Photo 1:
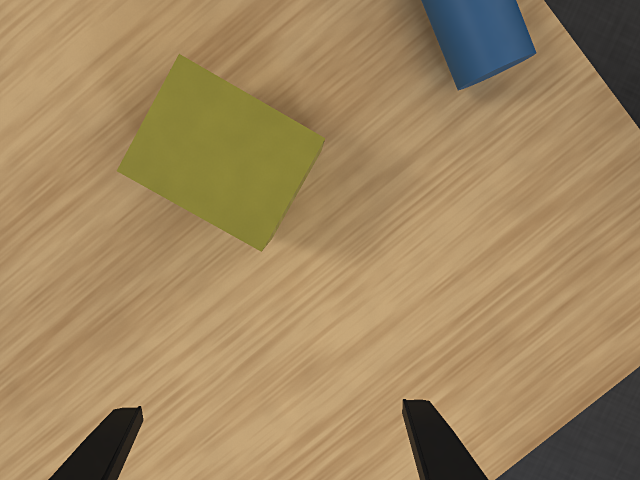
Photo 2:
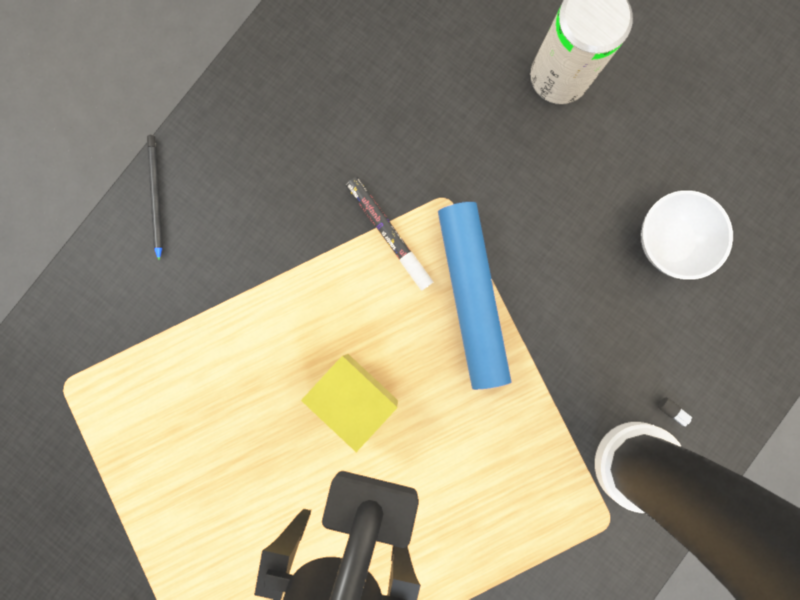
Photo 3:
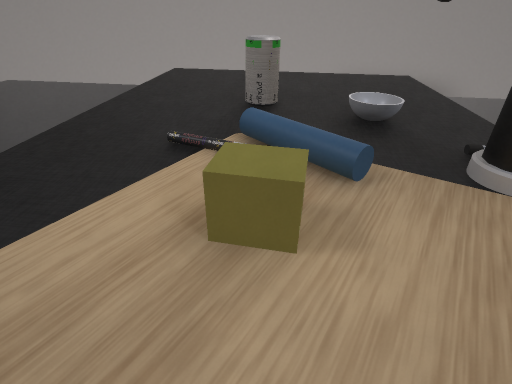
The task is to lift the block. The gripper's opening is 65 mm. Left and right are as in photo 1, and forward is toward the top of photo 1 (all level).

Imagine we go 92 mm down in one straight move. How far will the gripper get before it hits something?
All the way
